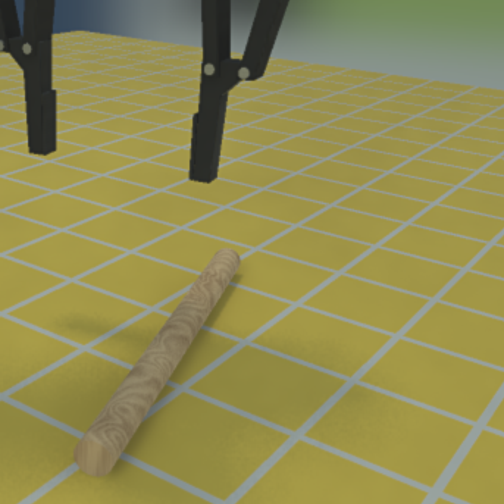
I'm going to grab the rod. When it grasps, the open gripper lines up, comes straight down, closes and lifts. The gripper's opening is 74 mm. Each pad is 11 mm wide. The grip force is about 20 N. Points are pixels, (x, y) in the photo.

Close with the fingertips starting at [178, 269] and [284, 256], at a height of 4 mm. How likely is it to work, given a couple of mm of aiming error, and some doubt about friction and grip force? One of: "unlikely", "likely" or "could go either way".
unlikely
